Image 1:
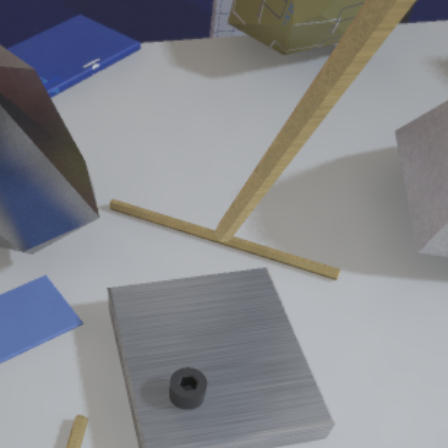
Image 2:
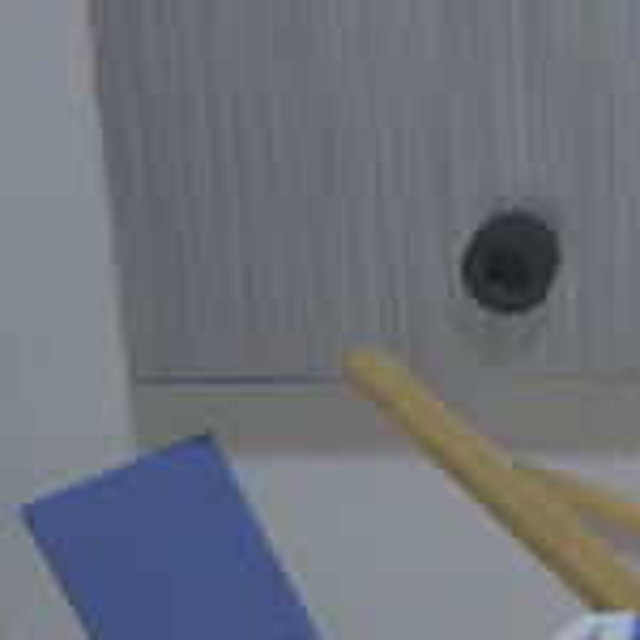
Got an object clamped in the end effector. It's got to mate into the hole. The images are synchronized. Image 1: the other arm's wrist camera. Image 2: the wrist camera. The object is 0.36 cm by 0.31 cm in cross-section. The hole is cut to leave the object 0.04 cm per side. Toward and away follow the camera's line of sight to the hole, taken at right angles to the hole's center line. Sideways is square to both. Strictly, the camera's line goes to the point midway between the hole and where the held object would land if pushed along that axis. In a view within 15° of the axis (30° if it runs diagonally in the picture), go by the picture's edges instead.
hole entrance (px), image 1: x=188, y=382
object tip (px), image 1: x=223, y=233
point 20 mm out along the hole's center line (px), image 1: x=196, y=327
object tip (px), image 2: x=364, y=366
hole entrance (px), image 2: x=507, y=271
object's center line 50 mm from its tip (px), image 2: x=619, y=595
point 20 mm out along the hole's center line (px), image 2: x=473, y=338
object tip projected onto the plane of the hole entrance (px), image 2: x=450, y=228
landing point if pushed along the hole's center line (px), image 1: x=200, y=362

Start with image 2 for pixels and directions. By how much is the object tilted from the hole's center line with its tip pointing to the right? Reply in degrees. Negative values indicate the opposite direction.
-24

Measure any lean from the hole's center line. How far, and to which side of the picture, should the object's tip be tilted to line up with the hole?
24° to the right

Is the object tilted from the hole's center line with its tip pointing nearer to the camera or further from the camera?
further

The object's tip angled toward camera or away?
away

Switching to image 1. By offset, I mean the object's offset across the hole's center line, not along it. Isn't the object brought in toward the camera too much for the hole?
No

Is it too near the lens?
No
